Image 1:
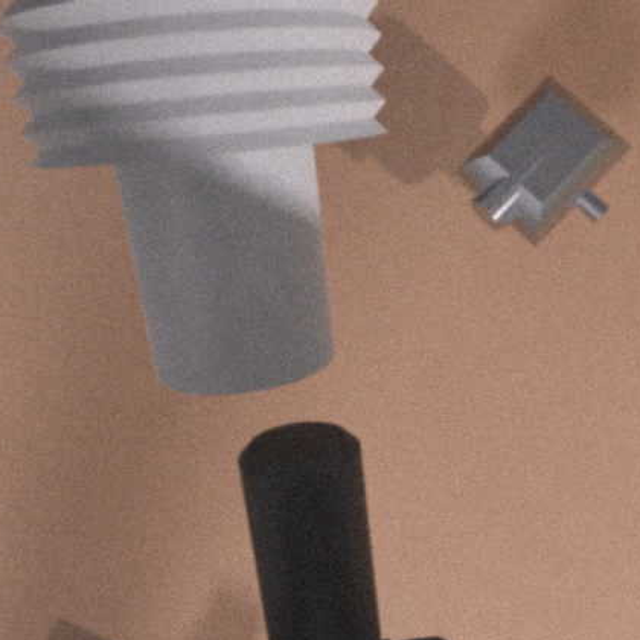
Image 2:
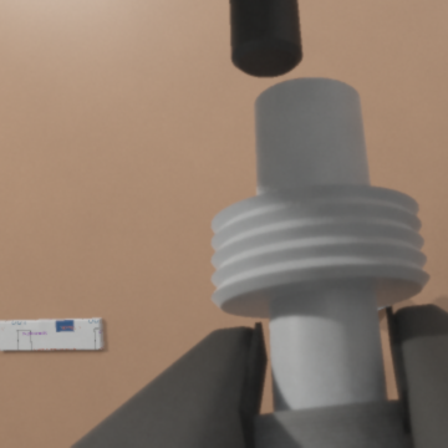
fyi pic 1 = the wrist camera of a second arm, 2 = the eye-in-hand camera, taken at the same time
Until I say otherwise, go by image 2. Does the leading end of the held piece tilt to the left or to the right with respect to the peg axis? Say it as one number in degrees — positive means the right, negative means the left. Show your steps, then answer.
Leading end at [307, 103]
50 mm back along its center line: [333, 438]
If it were straight, that would be at [337, 438]
The difference has a component of 4.1 px to the left
At about 7.61 px/mm, that's 4.1 / 7.61 = 0.5 mm
Its back end leans asin(0.5 / 50) = 1° that way, so its leading end points to the right
So: 1

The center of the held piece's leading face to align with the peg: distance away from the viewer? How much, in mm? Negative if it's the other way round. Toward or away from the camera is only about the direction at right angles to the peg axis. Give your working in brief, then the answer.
Image 2: leading end at [307, 103], peg at [267, 63]
Image 1: leading end at [247, 364], peg at [297, 440]
Let g be the gap along the axis, d the offset away from image 2's camera, and s the offset to the right in image 2
s ≈ 6.1 mm
In image 2 it looks 6.9 mm out along the axis: 0.86 g + 0.51 d - 0.02 s = 6.9
In image 1 it looks -4.0 mm across the axis (right is positive): 0.52 d - 0.86 s = -4.0
Solving: g = 6.7 mm, d = 2.4 mm
So: -2.4

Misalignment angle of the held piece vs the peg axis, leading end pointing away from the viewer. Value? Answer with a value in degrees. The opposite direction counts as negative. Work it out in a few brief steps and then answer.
If it were straight, the held piece would be seen about 63° from end-on
It's seen about 62° from end-on
Its back end leans 63 - 62 = 1° toward the viewer, so its leading end points away from the viewer
So: 1
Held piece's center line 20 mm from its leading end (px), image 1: [214, 154]
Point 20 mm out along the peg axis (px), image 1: [269, 230]
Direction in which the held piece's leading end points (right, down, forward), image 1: [0.09, 0.93, 0.37]
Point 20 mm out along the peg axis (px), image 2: [274, 175]
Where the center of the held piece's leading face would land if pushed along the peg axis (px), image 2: [304, 68]
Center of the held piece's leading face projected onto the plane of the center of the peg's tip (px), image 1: [257, 426]
